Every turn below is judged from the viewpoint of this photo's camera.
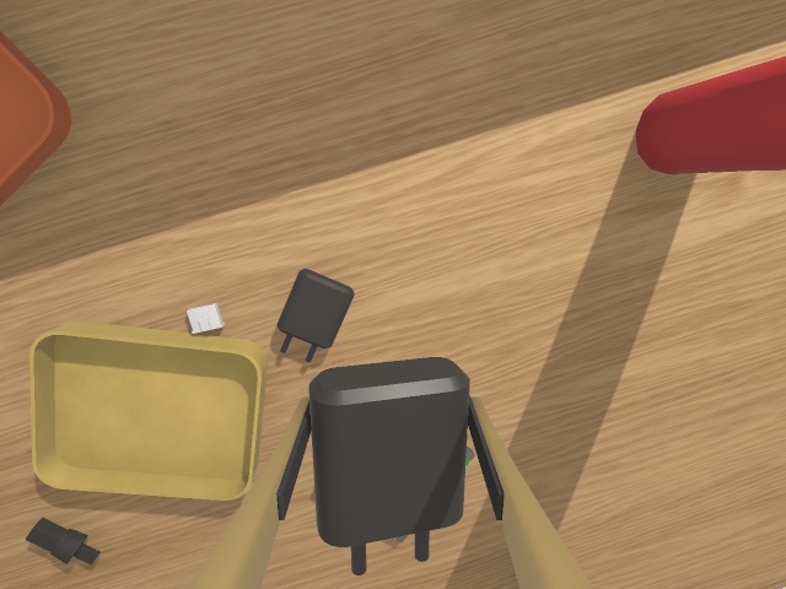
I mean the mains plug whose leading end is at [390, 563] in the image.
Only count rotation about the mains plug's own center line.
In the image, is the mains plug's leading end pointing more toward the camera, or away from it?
away
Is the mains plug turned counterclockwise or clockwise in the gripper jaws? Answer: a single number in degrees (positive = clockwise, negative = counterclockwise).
-14.4
